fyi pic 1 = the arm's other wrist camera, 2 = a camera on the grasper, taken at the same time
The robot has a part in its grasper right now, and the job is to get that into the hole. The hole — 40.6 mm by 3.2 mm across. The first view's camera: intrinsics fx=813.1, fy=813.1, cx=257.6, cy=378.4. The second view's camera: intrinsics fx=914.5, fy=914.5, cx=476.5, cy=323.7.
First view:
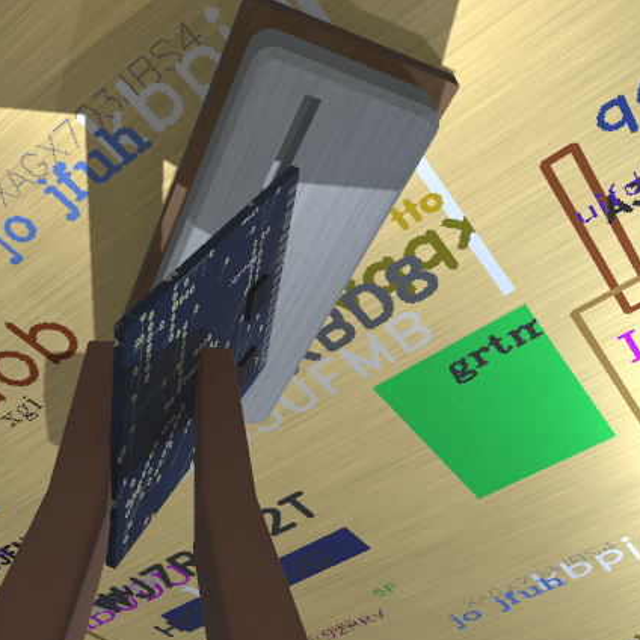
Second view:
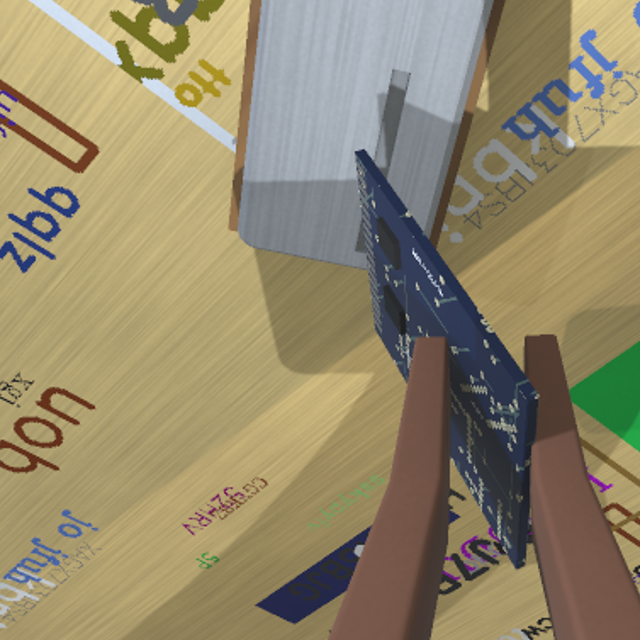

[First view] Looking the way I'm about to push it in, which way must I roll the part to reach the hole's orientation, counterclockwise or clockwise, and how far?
Clockwise, 16°.
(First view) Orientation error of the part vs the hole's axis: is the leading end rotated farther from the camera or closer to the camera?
Farther
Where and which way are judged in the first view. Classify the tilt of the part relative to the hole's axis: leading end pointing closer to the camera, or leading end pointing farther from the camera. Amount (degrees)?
Farther, 13 degrees
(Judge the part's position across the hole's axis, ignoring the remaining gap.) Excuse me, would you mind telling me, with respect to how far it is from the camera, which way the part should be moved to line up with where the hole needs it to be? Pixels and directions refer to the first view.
Nearer the camera
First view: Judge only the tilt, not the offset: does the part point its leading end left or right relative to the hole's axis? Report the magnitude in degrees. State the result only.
Right, 24 degrees
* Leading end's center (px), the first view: (277, 273)
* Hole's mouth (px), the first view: (269, 191)
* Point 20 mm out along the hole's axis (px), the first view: (276, 249)
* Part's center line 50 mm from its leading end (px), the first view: (132, 441)
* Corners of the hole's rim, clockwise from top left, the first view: (305, 93), (321, 100), (238, 273), (224, 269)
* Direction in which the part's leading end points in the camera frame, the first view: [0.38, -0.52, 0.77]
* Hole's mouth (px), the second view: (380, 168)
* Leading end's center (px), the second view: (369, 246)
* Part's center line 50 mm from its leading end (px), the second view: (510, 468)
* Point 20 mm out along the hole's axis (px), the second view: (372, 228)
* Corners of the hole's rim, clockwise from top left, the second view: (392, 68), (410, 72), (370, 254), (354, 251)
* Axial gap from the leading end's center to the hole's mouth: 26 mm
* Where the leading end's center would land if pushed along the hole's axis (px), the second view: (381, 165)
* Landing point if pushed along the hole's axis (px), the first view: (268, 194)
